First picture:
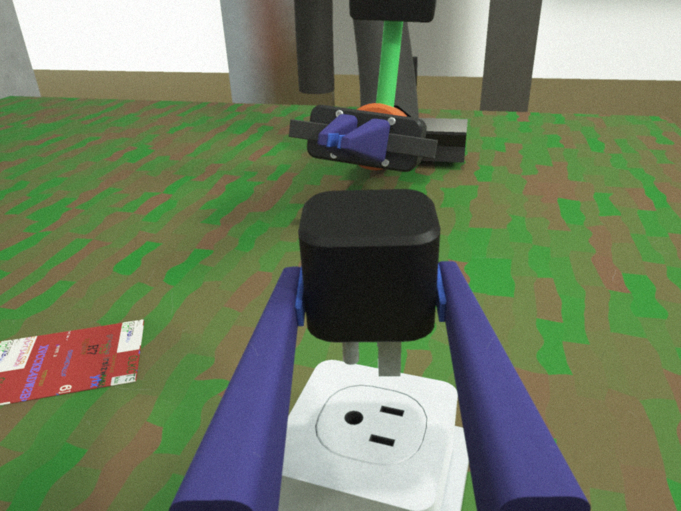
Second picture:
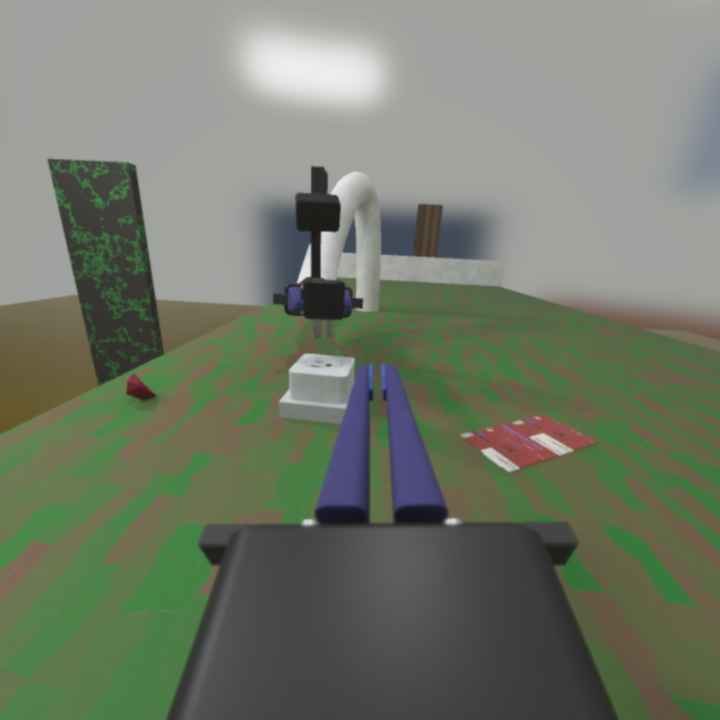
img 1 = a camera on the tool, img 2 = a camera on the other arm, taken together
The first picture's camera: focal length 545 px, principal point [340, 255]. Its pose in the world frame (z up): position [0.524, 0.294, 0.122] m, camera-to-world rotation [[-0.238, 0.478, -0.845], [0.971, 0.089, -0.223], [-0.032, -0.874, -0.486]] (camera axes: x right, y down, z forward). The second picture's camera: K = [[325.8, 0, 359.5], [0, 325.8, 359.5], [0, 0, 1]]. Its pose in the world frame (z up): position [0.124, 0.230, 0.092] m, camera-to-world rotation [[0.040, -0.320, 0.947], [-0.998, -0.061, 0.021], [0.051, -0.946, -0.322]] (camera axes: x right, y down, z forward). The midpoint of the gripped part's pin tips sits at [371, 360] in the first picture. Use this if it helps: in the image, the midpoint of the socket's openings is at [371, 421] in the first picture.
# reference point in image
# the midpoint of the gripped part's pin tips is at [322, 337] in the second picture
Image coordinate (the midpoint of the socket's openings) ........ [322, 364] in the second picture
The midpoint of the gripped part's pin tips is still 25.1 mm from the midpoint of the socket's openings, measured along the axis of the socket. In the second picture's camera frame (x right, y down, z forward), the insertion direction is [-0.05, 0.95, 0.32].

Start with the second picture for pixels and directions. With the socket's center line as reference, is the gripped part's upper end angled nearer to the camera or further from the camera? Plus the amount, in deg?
further, 2°
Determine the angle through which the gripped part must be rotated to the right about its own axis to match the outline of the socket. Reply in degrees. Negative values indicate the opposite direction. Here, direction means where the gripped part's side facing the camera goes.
-17
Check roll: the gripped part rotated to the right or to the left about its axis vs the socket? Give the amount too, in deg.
right, 17°
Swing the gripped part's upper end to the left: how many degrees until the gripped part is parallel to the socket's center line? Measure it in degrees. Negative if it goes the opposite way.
0
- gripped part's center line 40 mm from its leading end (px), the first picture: [368, 243]
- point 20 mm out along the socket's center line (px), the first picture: [371, 373]
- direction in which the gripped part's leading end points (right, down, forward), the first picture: [0.04, 0.85, 0.52]
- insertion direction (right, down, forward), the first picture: [0.03, 0.87, 0.49]
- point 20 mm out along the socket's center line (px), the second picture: [322, 343]
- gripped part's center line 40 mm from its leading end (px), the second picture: [323, 291]
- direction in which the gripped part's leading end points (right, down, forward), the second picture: [-0.05, 0.96, 0.28]
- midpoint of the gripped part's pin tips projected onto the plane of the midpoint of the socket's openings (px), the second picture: [322, 364]
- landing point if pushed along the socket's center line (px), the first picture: [371, 422]
